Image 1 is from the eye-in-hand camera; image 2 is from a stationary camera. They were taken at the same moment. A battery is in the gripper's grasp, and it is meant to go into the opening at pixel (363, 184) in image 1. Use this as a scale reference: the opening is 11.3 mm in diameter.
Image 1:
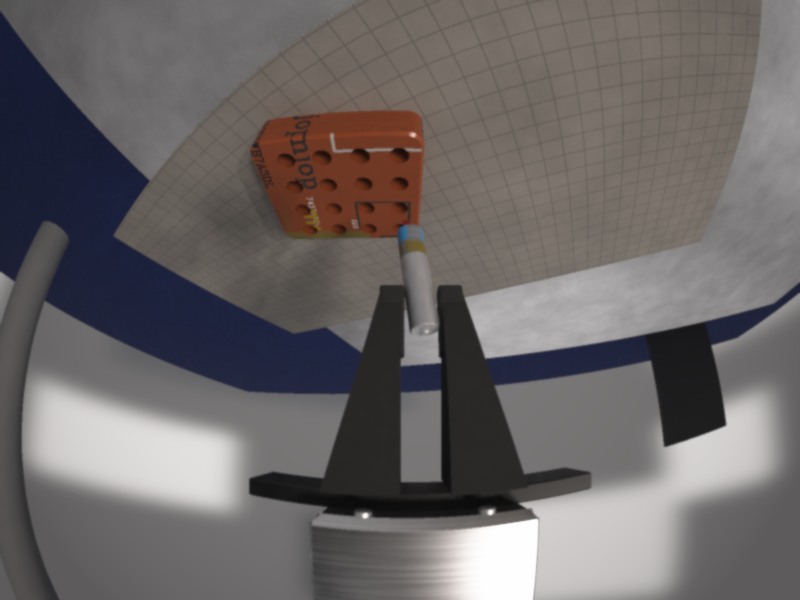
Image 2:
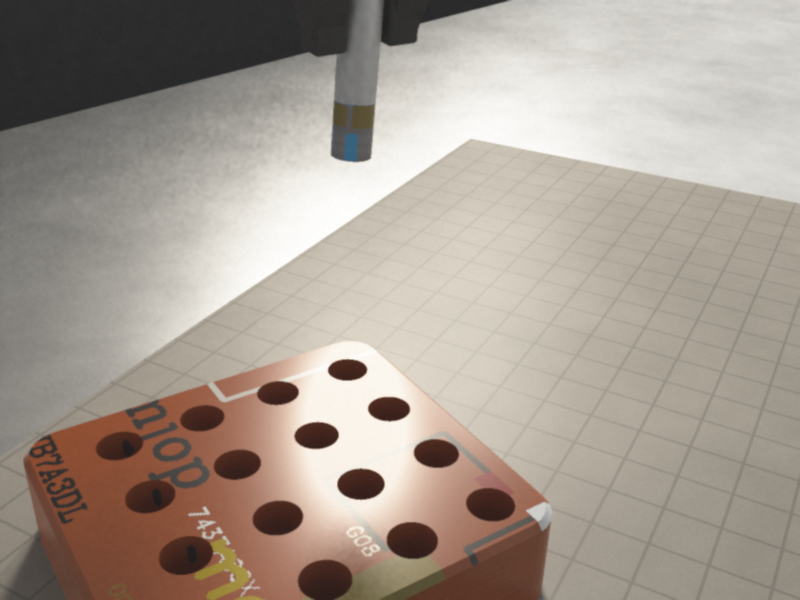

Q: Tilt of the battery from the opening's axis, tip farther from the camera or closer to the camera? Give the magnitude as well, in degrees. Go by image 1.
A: farther, 4°

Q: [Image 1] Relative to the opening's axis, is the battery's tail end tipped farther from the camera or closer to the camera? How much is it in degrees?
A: closer, 4°
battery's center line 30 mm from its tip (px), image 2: (359, 36)
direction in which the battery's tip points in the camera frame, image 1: [-0.12, -0.86, 0.50]
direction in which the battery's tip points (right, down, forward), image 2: [-0.09, 0.92, 0.39]
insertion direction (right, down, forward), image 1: [0.00, -0.89, 0.46]

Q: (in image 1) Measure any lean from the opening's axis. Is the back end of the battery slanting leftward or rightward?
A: It slants rightward.
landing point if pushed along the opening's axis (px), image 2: (351, 353)
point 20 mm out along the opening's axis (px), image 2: (314, 368)
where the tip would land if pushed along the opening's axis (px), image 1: (408, 146)
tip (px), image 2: (350, 157)
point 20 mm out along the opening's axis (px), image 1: (360, 208)

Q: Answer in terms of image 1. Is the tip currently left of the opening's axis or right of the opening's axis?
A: right

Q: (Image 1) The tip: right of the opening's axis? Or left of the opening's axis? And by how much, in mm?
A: right, 24.0 mm
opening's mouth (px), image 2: (316, 435)

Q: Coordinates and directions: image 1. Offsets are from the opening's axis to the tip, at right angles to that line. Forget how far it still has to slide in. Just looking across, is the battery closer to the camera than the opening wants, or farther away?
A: closer
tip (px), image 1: (409, 232)

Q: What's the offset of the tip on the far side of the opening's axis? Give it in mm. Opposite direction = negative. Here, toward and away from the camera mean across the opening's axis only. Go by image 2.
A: 37.4

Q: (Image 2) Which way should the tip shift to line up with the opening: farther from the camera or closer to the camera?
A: closer
